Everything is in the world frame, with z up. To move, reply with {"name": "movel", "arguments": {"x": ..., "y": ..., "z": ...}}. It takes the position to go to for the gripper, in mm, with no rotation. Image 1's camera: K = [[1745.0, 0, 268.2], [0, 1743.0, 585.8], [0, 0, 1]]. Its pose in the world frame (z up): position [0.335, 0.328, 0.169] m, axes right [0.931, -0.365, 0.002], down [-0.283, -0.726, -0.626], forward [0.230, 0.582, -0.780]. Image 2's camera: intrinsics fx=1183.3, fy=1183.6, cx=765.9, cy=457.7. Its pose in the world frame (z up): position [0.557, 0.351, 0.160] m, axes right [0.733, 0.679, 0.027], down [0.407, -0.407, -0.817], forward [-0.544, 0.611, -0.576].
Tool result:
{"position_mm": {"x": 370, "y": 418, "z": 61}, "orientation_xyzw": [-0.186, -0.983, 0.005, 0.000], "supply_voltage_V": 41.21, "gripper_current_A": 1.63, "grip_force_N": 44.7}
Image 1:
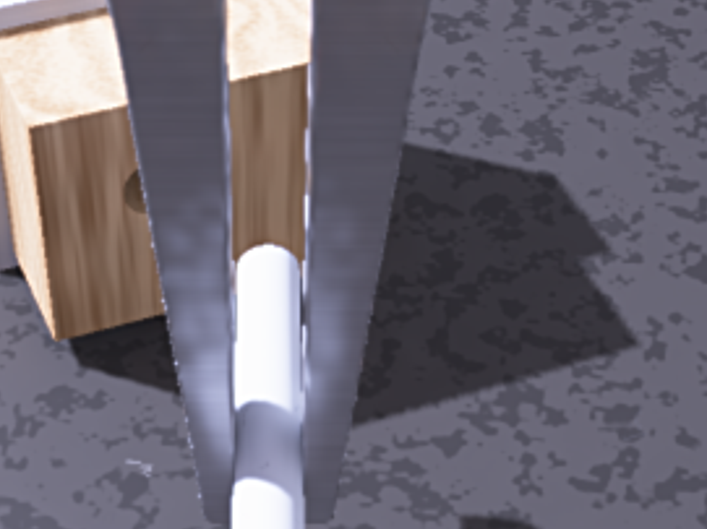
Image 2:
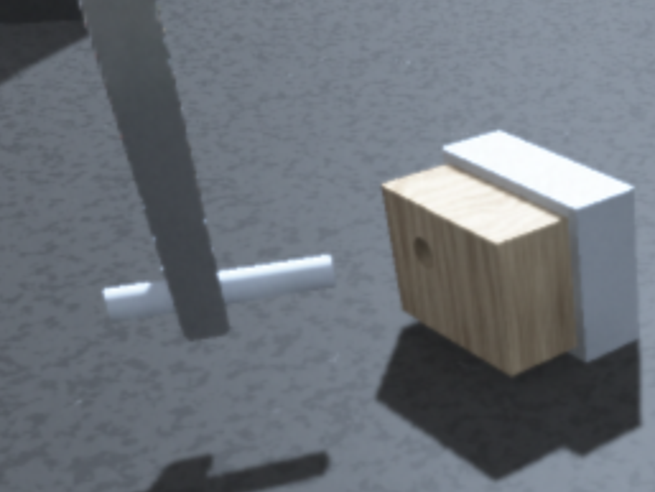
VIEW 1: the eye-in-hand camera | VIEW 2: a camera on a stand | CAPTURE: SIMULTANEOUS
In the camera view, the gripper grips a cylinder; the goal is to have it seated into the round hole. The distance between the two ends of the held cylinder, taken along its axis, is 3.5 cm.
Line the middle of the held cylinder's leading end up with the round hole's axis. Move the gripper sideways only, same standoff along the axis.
{"name": "movel", "arguments": {"x": 366, "y": 418, "z": 56}}
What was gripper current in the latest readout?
1.63 A
